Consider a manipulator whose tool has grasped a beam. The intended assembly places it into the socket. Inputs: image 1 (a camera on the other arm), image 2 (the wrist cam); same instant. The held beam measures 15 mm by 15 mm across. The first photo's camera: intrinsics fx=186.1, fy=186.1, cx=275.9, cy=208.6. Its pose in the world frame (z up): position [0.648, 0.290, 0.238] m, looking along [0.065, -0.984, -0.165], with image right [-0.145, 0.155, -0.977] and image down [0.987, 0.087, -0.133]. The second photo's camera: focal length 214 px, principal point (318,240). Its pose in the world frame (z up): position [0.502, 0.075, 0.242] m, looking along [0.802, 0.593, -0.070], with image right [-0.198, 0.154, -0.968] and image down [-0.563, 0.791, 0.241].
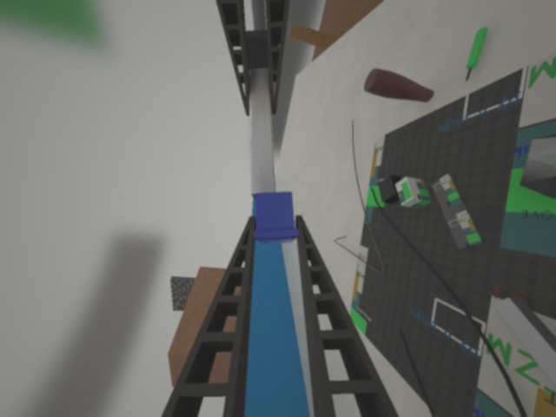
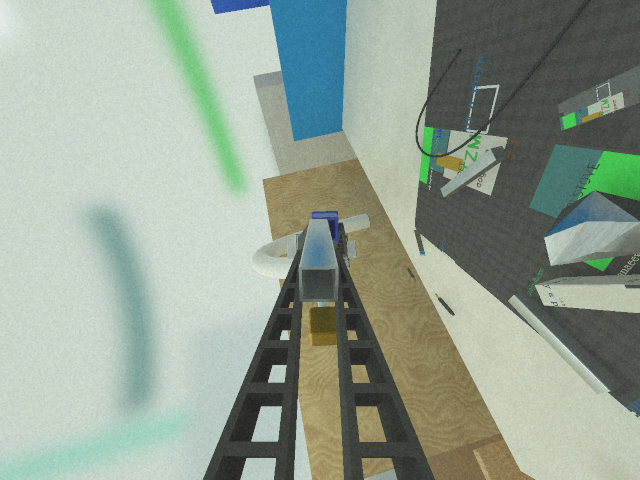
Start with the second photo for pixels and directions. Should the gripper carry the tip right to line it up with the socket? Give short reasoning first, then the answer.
Tip at (318,228), socket at (325,229)
Gap along the axis ≈ 1.3 mm
Pushed straight in, it lands at (318,227)
Its miss has a component of 7.3 px left
Scale that way ≈ 1.21 px/mm
Offset = 7.3 / 1.21 = 6.0 mm
Final answer: Yes
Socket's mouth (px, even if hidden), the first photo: (273,197)
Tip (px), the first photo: (264,197)
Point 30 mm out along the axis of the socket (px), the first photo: (271,155)
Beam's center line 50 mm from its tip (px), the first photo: (261,130)
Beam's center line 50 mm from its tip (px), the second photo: (318,246)
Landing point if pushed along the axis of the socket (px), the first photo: (264,199)
